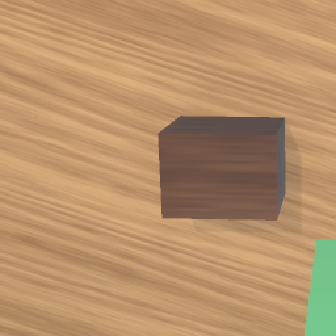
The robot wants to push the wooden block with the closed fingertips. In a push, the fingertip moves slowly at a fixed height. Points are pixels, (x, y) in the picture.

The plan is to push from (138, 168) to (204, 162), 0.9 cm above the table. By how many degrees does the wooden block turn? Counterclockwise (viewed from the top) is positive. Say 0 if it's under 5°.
0
